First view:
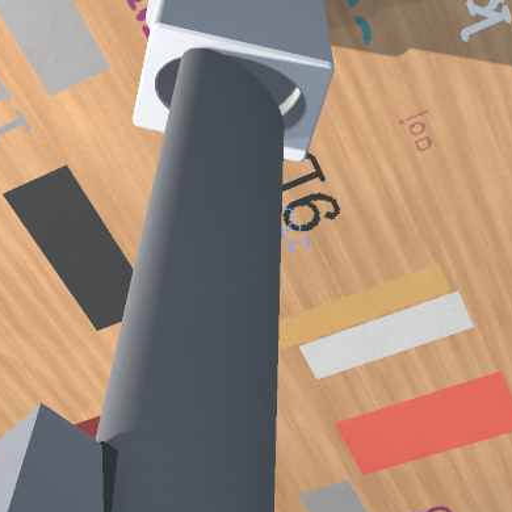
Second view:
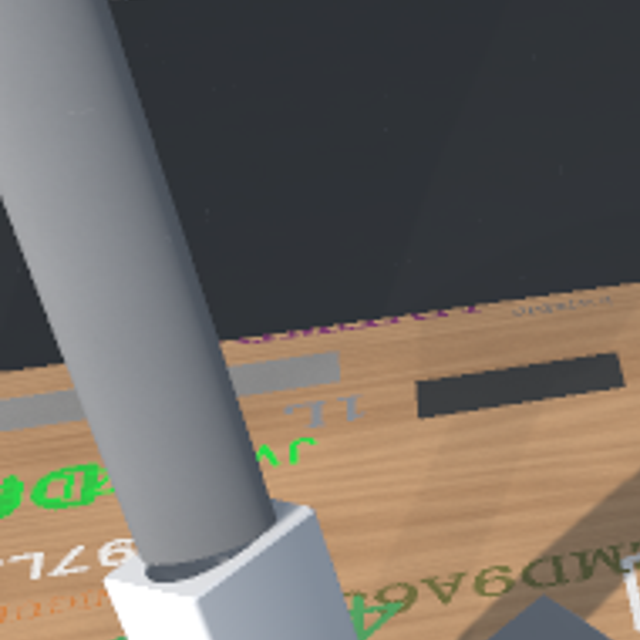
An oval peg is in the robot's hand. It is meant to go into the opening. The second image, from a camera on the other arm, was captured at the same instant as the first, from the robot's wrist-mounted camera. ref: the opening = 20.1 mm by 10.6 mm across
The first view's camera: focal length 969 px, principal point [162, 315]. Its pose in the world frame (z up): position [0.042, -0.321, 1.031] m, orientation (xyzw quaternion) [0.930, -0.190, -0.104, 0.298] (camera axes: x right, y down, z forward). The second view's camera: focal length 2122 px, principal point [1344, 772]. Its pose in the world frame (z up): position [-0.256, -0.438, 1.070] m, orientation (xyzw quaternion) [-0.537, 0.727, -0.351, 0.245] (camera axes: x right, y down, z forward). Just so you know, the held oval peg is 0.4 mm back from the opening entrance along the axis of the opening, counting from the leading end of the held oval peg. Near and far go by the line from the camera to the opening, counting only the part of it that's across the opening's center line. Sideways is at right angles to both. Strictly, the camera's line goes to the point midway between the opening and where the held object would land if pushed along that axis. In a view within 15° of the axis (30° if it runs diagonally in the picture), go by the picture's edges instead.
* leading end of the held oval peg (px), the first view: [233, 96]
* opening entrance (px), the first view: [230, 96]
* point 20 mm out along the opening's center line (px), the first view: [226, 167]
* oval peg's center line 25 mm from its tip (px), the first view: [221, 197]
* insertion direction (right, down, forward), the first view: [0.08, -0.59, 0.80]
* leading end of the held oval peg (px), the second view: [209, 538]
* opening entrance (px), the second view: [210, 541]
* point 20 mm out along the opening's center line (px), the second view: [161, 411]
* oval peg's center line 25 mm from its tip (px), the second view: [152, 376]
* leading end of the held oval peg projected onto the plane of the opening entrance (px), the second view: [210, 540]
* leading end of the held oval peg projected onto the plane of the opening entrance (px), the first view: [233, 95]
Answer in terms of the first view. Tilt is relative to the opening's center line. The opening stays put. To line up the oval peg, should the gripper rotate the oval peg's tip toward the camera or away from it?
Rotate the tip 2.4° away from the camera.
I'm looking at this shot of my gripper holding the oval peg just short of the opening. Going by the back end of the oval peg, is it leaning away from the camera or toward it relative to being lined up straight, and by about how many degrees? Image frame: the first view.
Away from the camera, 2.4°
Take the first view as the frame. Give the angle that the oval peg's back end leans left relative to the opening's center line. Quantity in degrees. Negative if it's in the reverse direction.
1.6
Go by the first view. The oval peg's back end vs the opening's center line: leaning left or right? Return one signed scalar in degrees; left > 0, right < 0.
1.6
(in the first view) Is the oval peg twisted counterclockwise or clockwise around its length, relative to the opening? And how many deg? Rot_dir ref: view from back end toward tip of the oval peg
31.0° clockwise
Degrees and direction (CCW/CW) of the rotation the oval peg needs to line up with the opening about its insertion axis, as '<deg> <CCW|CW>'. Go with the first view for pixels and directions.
31.0 CCW
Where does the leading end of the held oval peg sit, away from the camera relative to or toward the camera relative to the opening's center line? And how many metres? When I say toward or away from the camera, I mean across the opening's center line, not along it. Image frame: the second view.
0.000 m
